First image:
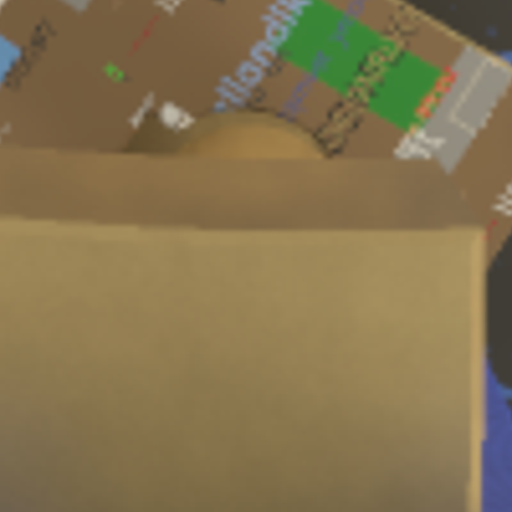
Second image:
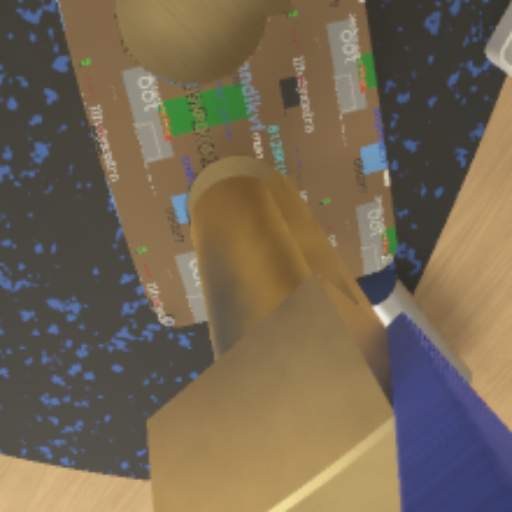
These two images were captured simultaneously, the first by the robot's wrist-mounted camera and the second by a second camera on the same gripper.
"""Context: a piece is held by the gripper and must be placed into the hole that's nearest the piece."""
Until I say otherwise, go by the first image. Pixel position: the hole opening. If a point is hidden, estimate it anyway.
(242, 208)
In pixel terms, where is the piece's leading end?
(248, 218)
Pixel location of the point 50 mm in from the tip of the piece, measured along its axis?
(228, 281)
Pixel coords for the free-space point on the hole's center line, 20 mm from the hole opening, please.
(234, 228)
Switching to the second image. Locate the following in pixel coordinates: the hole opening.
(237, 203)
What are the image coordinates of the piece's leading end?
(239, 219)
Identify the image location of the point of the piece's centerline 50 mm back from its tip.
(265, 295)
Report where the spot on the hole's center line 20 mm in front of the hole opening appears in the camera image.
(246, 227)
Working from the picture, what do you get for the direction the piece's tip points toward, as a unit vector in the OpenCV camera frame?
[-0.26, -0.28, 0.92]
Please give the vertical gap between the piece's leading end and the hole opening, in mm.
10.9 mm
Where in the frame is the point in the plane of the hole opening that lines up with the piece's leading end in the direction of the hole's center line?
(234, 207)
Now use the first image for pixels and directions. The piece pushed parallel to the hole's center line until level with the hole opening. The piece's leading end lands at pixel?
(252, 208)
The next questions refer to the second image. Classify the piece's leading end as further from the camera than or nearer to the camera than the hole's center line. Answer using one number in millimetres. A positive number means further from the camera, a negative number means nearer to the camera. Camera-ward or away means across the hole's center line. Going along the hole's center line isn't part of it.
+0.9
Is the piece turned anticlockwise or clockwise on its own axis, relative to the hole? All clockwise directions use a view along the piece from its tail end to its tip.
Anticlockwise
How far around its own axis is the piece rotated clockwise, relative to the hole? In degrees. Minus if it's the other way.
-32.2
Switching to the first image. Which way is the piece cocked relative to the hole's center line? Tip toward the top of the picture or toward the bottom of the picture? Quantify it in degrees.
0.0 deg
